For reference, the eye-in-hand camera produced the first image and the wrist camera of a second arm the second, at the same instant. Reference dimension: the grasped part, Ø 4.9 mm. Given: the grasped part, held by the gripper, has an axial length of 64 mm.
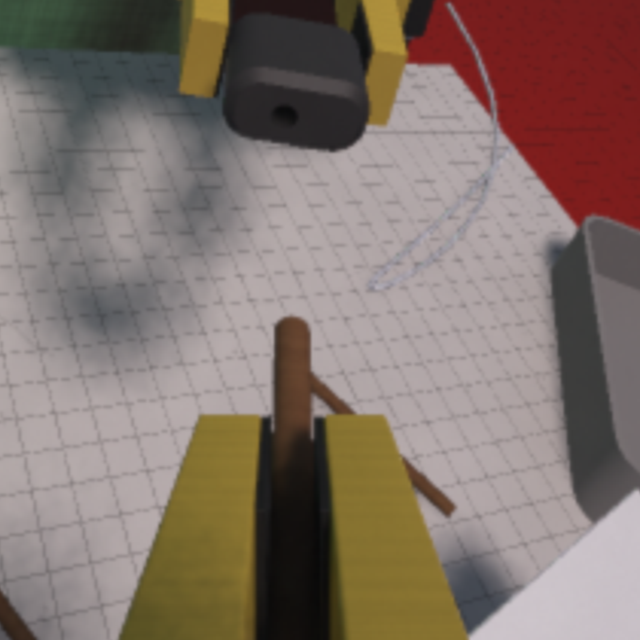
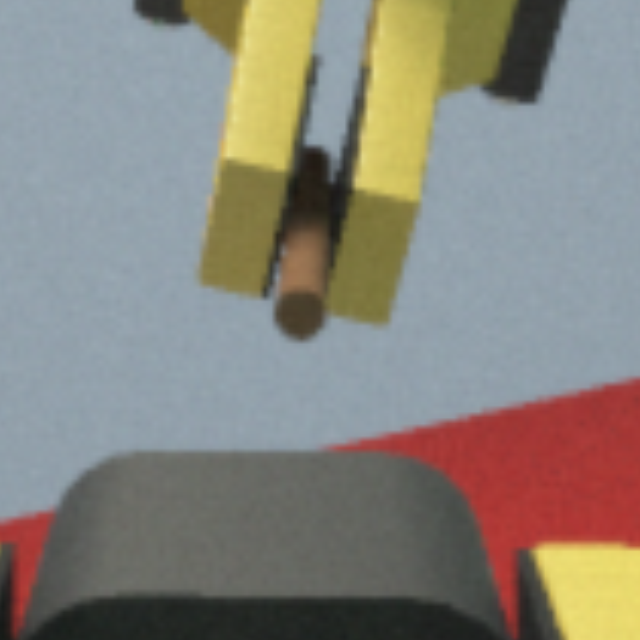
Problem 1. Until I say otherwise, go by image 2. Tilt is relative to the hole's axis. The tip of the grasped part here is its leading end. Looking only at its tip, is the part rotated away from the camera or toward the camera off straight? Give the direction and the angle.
Away from the camera, 2°
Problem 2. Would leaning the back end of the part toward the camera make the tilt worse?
Yes
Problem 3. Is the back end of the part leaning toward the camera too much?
Yes
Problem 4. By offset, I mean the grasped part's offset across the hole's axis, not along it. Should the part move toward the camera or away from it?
away
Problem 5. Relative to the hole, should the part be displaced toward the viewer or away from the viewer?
Away from the viewer
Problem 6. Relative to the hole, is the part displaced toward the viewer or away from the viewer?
Toward the viewer
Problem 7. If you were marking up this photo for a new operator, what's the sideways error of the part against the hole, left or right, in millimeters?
Right, 1.1 mm
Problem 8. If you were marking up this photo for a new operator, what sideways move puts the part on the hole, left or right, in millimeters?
Left, 1.1 mm
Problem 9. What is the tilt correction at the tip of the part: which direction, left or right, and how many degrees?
Right, 3°
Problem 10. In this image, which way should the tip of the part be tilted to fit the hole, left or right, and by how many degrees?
Right, 3 degrees
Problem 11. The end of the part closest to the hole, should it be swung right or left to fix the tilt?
It should be swung right.
